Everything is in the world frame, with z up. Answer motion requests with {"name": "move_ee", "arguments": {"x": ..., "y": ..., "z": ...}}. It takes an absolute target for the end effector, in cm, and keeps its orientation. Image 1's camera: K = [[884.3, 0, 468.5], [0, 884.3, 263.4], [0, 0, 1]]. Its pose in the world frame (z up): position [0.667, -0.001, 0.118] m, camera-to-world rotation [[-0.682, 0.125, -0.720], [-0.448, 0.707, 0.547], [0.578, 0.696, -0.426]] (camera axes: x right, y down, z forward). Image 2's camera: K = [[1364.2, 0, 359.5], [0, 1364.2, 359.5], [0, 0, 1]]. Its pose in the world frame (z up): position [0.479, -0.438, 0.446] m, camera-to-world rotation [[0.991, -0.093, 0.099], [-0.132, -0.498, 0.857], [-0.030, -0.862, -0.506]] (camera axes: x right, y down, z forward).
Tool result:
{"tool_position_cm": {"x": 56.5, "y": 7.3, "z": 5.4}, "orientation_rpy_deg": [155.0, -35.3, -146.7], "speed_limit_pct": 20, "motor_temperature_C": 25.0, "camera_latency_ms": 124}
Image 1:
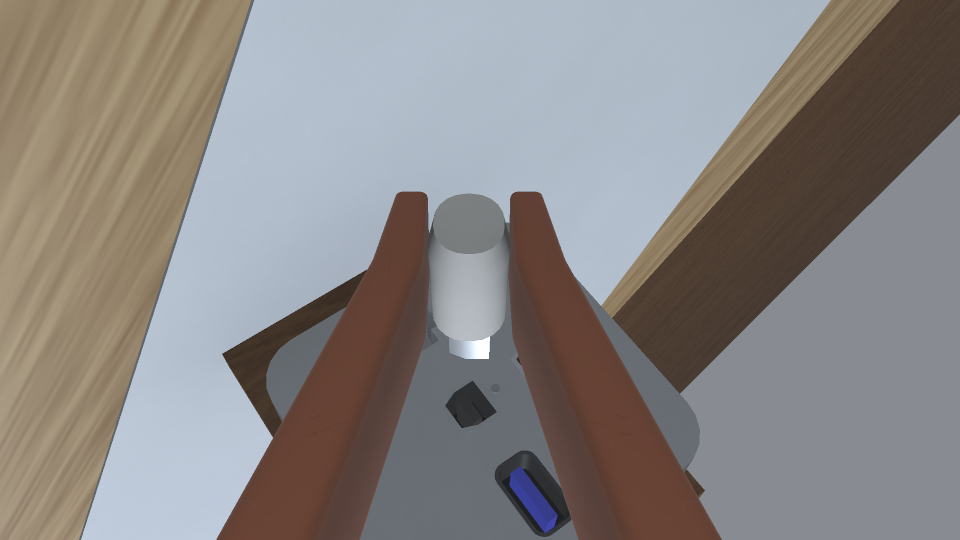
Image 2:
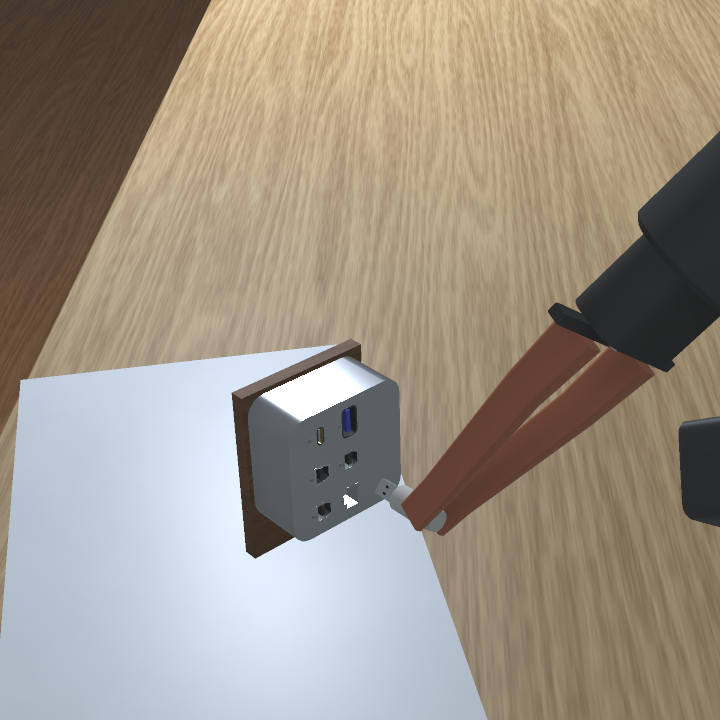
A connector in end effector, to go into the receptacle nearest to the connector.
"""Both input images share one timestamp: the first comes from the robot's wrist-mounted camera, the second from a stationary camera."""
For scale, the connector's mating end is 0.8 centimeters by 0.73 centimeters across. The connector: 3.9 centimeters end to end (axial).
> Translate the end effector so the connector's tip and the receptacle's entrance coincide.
{"name": "move_ee", "arguments": {"x": 55.2, "y": 9.5, "z": 5.6}}
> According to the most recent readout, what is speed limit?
20%
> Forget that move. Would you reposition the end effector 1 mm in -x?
{"name": "move_ee", "arguments": {"x": 56.4, "y": 7.3, "z": 5.4}}
